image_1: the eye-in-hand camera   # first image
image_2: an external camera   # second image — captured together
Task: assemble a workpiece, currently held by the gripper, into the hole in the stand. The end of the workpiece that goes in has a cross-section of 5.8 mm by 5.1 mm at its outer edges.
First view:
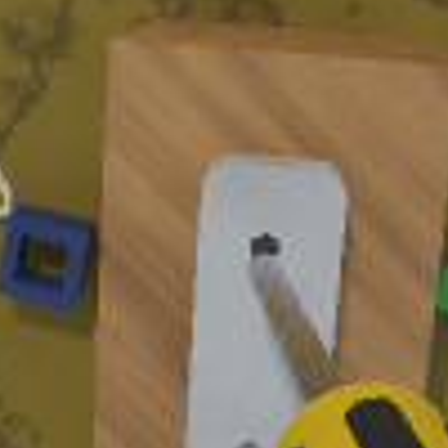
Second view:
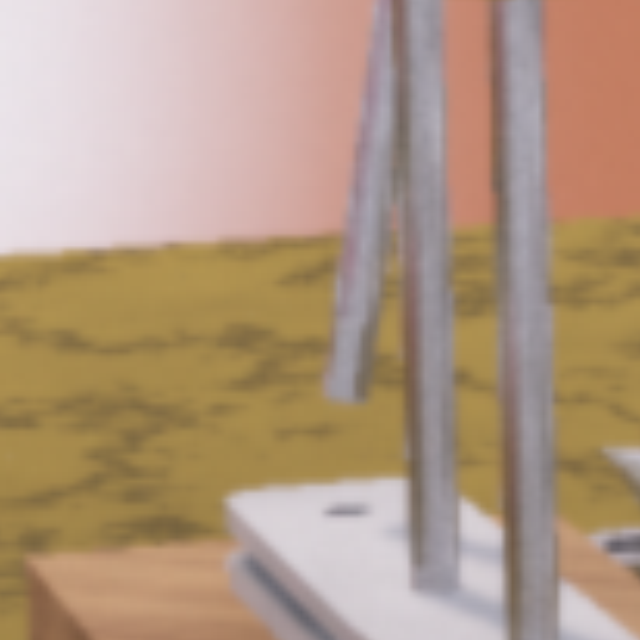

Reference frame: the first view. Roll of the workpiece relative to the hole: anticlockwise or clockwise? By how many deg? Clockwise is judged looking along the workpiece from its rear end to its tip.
Unclear from this view: probably between 21° clockwise and 15° anticlockwise. A closer look or another angle would help.
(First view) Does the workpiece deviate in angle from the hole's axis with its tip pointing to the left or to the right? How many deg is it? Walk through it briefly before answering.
Tip at (262, 267)
50 mm back along its center line: (311, 366)
If it were straight, that would be at (249, 364)
The difference has a component of 61.9 px to the right
At about 7.21 px/mm, that's 61.9 / 7.21 = 8.6 mm
Its rear end leans asin(8.6 / 50) = 10° that way, so its tip points to the left
Answer: Left, 10°
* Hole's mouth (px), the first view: (265, 248)
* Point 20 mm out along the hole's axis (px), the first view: (261, 277)
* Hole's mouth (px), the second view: (348, 511)
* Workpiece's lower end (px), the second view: (344, 399)
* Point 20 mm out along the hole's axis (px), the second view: (343, 348)
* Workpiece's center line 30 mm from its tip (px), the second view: (378, 153)
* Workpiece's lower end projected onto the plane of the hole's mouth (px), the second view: (348, 511)
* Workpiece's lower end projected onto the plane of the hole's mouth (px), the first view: (265, 248)
